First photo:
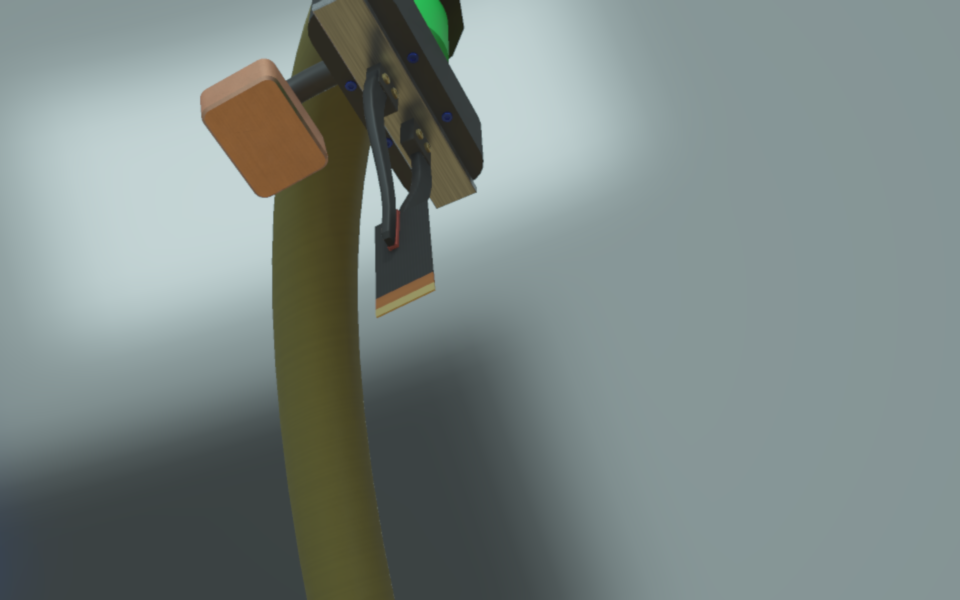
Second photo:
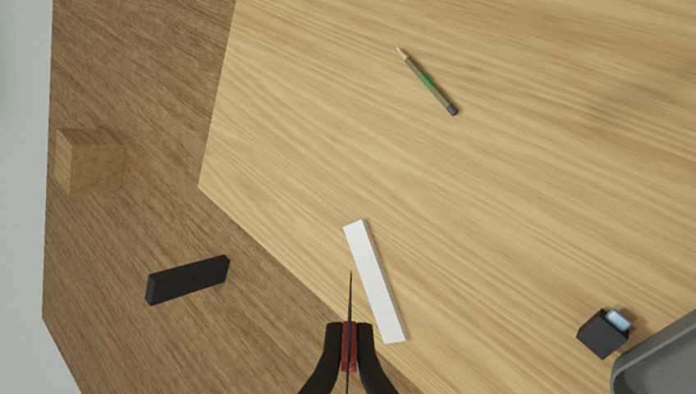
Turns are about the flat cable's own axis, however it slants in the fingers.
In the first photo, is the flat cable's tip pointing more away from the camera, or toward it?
toward
